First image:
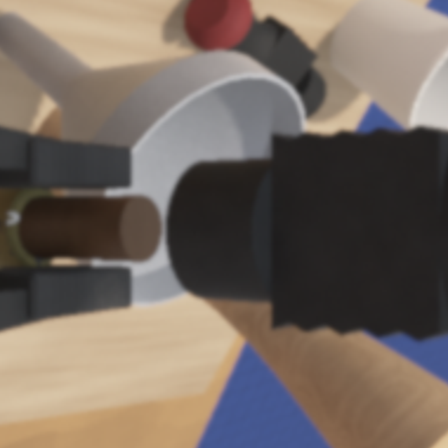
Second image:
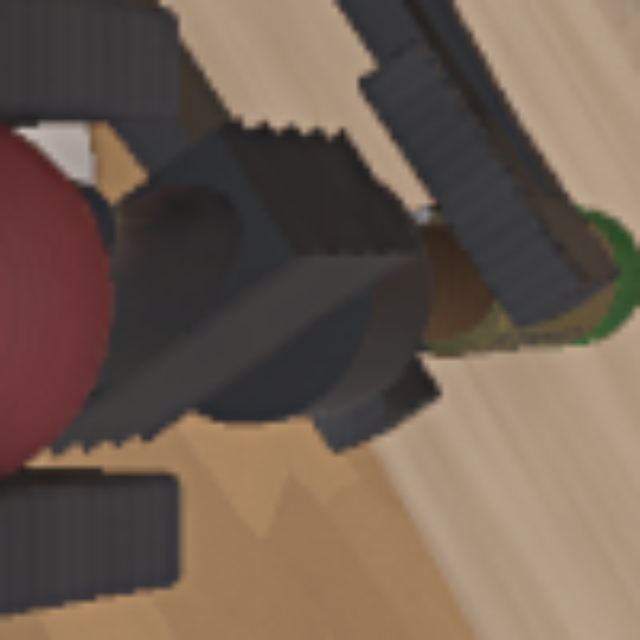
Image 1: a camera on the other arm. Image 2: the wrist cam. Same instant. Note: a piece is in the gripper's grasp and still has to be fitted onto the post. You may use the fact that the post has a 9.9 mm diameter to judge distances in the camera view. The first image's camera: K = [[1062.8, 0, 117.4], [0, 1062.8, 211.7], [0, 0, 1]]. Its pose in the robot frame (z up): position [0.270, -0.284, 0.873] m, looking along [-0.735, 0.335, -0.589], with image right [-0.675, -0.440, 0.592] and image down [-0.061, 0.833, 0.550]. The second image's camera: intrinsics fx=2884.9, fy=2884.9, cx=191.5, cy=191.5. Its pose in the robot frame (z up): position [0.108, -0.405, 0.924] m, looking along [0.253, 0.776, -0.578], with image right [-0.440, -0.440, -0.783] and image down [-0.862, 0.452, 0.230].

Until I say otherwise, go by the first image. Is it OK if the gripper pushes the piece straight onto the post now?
Yes. It's lined up and straight, so guide it straight on.
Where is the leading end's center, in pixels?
(205, 229)
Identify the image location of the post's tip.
(142, 228)
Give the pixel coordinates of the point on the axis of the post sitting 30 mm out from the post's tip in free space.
(325, 231)
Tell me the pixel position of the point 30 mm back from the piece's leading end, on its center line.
(408, 232)
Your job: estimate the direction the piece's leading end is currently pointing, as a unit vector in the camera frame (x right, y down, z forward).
[-0.77, 0.00, 0.64]
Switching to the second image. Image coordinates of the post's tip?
(361, 283)
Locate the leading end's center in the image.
(311, 285)
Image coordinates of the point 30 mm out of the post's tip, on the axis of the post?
(216, 288)
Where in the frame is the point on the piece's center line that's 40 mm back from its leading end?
(86, 294)
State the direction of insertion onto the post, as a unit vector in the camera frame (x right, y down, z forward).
[0.39, 0.02, 0.92]
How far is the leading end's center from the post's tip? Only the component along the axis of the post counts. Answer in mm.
11 mm
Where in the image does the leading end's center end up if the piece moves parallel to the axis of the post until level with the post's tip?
(361, 284)
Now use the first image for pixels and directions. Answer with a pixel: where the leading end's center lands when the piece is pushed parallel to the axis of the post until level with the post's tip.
(142, 228)
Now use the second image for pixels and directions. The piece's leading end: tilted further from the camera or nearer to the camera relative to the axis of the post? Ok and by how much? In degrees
0°
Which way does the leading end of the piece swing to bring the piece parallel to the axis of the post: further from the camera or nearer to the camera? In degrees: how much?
0°
